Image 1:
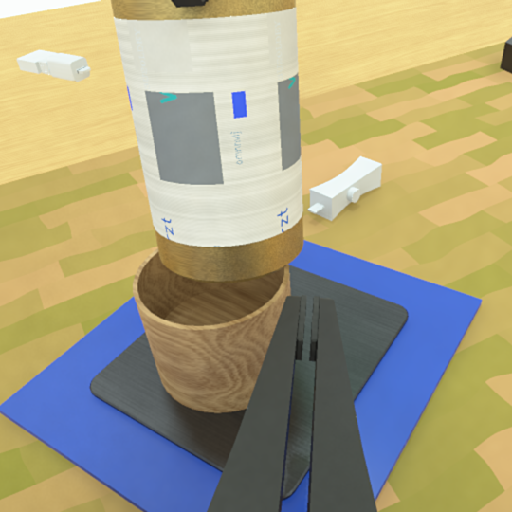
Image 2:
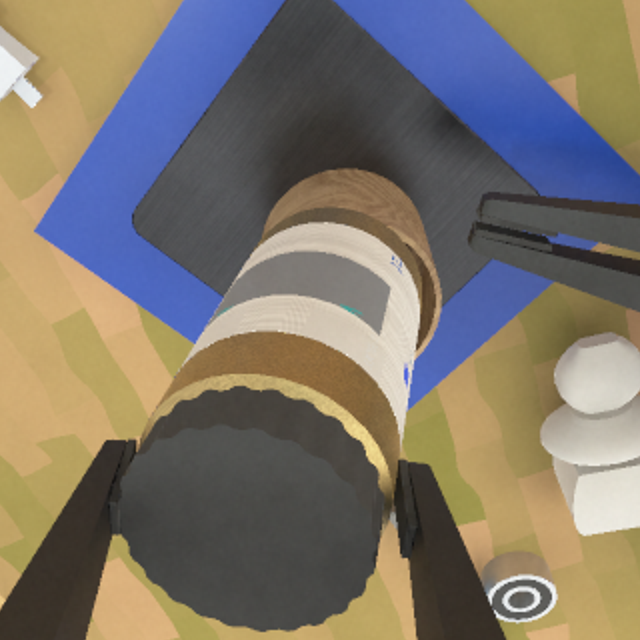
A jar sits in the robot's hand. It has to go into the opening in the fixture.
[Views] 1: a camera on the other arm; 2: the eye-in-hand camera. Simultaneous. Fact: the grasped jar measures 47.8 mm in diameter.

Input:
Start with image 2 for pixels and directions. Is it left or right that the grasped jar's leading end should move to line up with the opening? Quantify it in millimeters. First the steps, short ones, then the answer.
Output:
Leading end at (332, 292), opening at (346, 309)
Gap along the axis ≈ 5.7 mm
Pushed straight in, it lands at (332, 282)
Its miss has a component of 12.8 px left
Scale that way ≈ 3.63 px/mm
Offset = 12.8 / 3.63 = 3.5 mm
=> Right, 3.5 mm
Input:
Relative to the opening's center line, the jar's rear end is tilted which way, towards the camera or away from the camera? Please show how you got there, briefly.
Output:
Leading end at (332, 292)
50 mm back along its center line: (298, 385)
If it were straight, that would be at (337, 392)
The difference has a component of 8.2 px towards the camera
At about 3.85 px/mm, that's 8.2 / 3.85 = 2.1 mm
Its rear end leans asin(2.1 / 50) = 2° that way, so its leading end points away from the camera
=> Towards
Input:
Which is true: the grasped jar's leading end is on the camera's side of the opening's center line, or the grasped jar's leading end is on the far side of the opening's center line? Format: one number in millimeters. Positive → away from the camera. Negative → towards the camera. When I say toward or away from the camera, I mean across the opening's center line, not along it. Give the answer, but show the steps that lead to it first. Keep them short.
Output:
Image 2: leading end at (332, 292), opening at (346, 309)
Image 1: leading end at (232, 249), opening at (211, 273)
Let g be the gap along the axis, d the offset away from image 2's camera, and s the offset to the right in image 2
s ≈ -3.5 mm
In image 2 it looks -4.9 mm out along the axis: 0.45 g + 0.89 d + 0.01 s = -4.9
In image 1 it looks 6.6 mm out along the axis: 0.78 g - 0.63 s = 6.6
Solving: g = 5.6 mm, d = -8.3 mm
=> -8.3
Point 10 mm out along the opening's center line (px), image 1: (207, 250)
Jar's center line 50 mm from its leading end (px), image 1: (215, 94)
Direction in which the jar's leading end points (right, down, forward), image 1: [0.04, 0.85, 0.52]
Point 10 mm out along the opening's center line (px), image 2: (347, 326)
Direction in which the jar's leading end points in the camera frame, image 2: [0.24, -0.56, 0.80]
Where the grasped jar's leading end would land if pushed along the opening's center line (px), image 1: (234, 263)
